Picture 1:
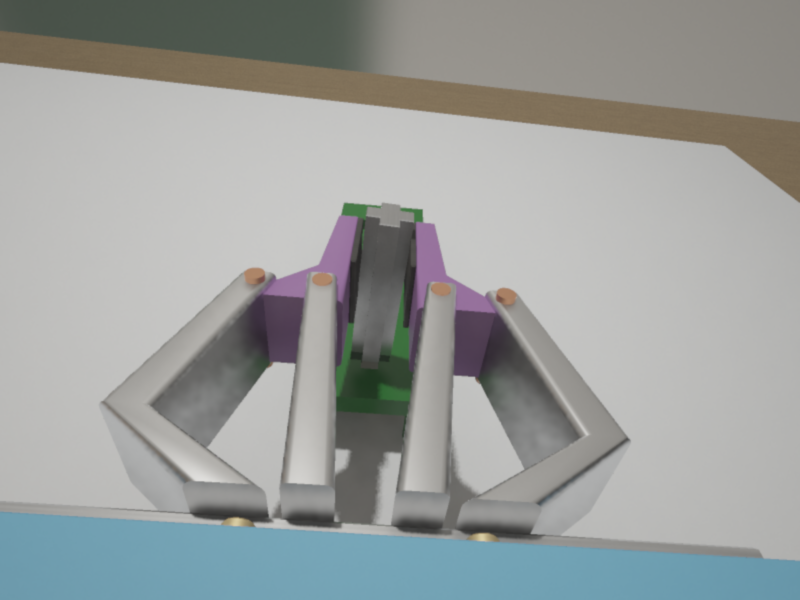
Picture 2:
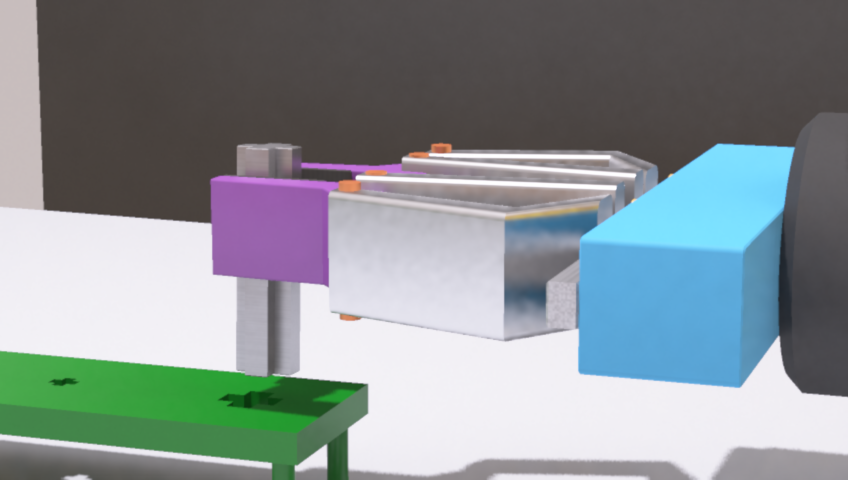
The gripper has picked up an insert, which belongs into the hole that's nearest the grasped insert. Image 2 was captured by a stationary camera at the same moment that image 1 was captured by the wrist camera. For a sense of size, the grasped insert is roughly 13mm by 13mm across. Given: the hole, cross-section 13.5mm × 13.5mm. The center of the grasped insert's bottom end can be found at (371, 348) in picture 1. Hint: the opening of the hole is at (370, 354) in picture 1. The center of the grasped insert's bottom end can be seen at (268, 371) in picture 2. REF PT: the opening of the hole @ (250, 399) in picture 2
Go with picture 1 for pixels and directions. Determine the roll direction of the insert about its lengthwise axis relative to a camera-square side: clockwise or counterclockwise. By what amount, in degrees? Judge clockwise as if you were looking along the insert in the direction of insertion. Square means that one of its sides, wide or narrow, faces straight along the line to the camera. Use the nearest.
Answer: Counterclockwise, 1.9°

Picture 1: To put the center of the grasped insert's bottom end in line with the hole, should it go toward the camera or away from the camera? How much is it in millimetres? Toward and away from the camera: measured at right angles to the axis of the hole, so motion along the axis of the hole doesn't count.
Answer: Away, 4 mm

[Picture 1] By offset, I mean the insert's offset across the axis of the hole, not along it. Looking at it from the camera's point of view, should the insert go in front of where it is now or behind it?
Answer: behind
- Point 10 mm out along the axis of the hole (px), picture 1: (371, 332)
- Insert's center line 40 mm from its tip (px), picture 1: (386, 245)
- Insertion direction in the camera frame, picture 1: [-0.09, 0.80, 0.60]
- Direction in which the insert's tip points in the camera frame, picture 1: [-0.14, 0.79, 0.60]
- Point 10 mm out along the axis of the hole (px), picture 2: (249, 355)
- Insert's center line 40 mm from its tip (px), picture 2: (269, 191)
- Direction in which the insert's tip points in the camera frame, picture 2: [-0.02, 0.99, 0.14]
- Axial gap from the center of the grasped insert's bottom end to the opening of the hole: 7 mm
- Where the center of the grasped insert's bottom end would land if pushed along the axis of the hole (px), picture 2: (268, 400)
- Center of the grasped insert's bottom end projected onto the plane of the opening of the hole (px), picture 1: (370, 363)

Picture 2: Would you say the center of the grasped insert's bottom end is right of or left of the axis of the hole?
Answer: Right

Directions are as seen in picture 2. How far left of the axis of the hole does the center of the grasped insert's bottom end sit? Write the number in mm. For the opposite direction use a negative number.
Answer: -4
